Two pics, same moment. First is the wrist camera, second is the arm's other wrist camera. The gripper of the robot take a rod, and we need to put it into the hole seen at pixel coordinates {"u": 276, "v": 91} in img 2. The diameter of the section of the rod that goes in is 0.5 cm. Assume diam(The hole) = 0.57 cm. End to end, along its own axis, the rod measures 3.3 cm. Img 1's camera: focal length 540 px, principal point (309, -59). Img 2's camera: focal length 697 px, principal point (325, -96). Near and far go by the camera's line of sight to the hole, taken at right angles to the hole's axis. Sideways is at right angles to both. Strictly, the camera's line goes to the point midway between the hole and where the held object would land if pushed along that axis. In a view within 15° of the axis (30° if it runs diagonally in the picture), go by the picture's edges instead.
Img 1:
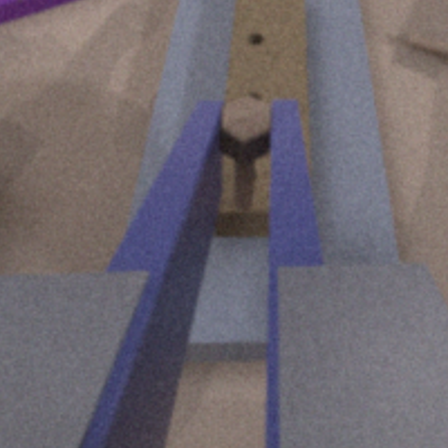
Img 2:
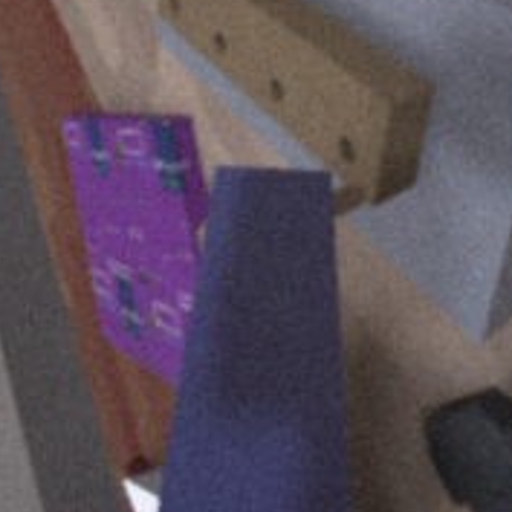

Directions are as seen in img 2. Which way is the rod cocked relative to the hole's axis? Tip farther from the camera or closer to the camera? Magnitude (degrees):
Unclear from this view: somewhere between 9.0° closer and 24.0° farther. A closer look or another angle would help.
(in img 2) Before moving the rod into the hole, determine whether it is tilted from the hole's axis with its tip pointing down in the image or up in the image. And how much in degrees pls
Hard to tell from this view: probably between 1.0° up and 29.0° down. A closer look or another angle would help.
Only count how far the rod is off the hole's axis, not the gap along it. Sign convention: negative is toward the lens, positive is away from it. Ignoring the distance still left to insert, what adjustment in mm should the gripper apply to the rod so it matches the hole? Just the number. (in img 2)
25.6
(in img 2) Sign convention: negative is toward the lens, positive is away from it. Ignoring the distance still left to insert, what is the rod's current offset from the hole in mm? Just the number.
-25.6
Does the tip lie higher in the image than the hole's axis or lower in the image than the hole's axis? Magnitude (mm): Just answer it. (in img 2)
27.3 mm lower
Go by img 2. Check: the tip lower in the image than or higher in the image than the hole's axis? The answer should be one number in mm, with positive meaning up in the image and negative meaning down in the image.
-27.3
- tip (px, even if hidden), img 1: (243, 203)
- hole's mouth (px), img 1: (251, 99)
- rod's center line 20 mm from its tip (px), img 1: (245, 154)
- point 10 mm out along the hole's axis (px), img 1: (252, 78)
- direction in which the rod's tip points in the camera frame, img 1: [-0.09, 0.84, 0.53]
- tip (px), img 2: (358, 194)
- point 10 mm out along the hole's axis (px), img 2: (242, 103)
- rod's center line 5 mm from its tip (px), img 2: (339, 202)
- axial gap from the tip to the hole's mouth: 7.0 mm
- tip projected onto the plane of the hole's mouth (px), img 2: (382, 181)
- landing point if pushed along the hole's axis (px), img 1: (243, 217)
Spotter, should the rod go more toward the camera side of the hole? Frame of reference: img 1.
No
